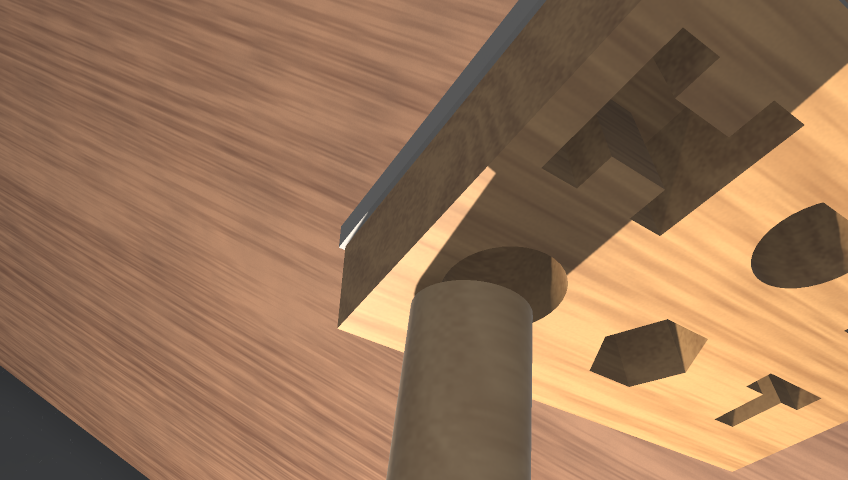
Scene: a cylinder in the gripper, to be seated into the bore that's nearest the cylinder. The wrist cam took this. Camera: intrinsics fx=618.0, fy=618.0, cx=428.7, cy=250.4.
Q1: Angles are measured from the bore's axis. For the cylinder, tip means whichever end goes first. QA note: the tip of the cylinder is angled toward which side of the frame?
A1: Right

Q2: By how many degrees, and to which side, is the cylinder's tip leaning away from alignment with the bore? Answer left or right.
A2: 9 degrees, right

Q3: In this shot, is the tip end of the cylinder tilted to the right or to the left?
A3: It's tilted to the right.

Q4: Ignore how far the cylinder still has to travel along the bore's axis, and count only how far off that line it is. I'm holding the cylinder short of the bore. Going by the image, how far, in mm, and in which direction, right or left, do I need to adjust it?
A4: 8.4 mm, right

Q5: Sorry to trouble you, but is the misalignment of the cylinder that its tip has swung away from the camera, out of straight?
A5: No

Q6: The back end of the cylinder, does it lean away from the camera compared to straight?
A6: Yes

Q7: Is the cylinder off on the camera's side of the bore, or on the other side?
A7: the other side

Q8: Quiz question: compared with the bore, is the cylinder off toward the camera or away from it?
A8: Away from it
